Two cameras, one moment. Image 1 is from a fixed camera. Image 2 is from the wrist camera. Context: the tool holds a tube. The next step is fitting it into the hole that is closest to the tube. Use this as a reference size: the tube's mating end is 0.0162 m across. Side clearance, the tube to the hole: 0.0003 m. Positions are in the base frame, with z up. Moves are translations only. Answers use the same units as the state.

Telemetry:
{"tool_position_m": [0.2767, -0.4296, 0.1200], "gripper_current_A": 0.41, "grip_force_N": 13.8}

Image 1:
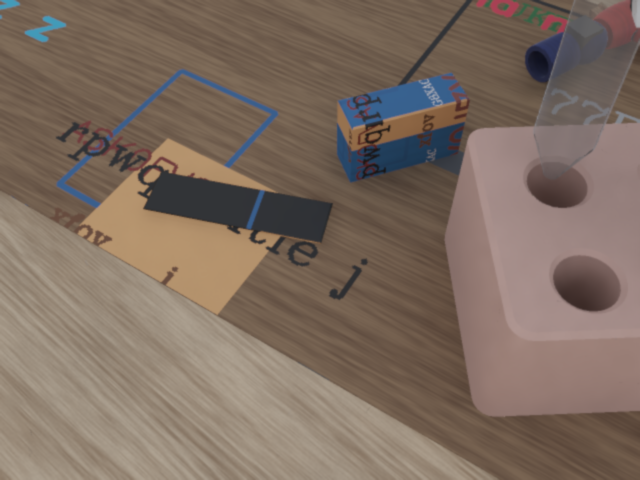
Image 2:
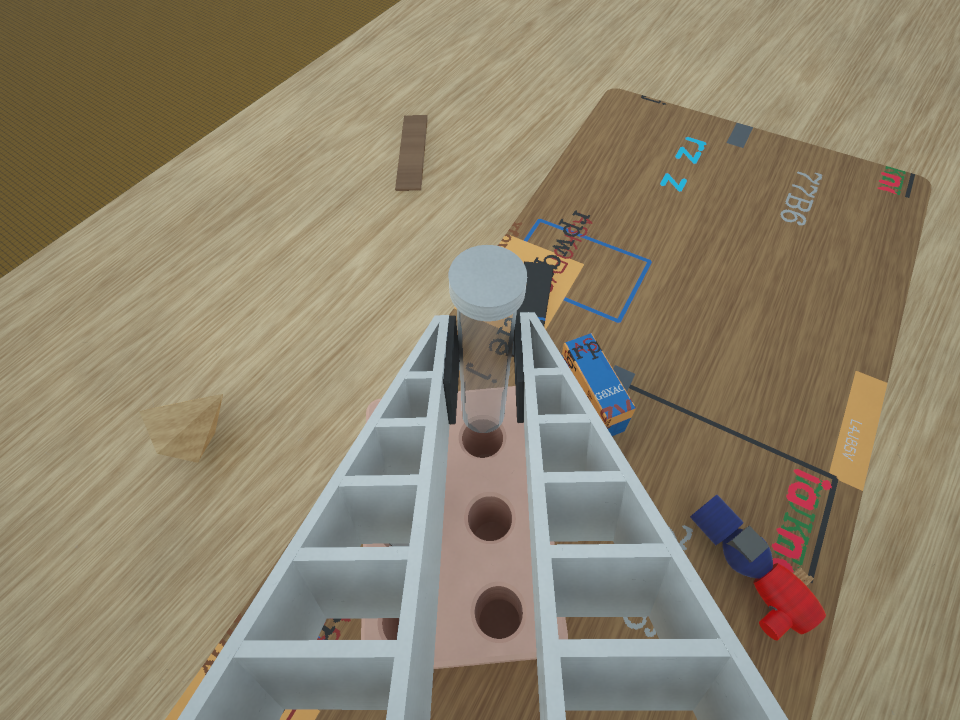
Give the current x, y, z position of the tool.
[0.2767, -0.4296, 0.1200]
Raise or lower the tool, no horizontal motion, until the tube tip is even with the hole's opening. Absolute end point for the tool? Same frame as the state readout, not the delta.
[0.2767, -0.4296, 0.1173]
